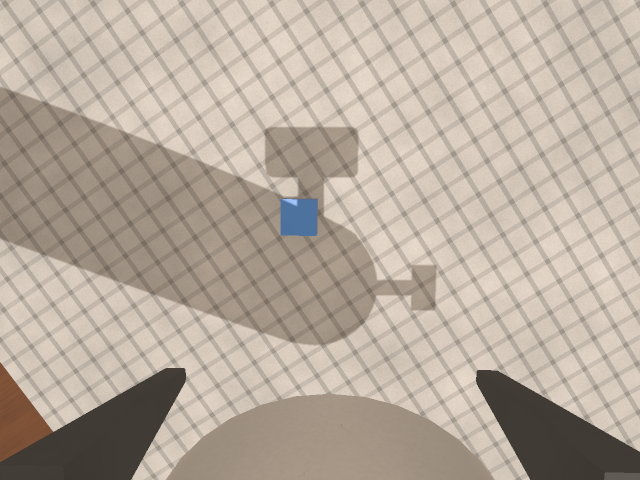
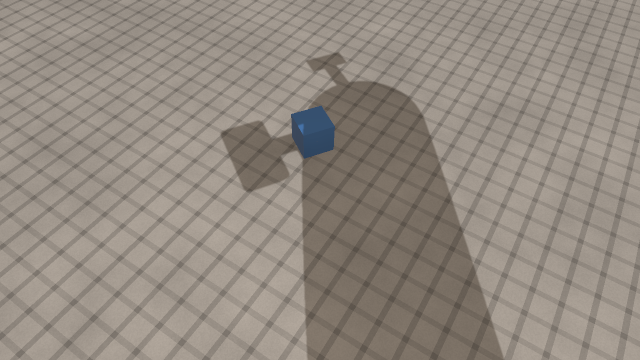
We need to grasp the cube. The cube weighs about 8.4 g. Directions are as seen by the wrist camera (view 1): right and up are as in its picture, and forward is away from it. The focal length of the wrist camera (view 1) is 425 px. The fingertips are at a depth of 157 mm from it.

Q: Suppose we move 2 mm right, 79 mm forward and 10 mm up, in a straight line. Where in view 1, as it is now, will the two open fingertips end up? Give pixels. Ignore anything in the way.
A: [233, 312] and [427, 312]

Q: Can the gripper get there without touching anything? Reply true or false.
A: true
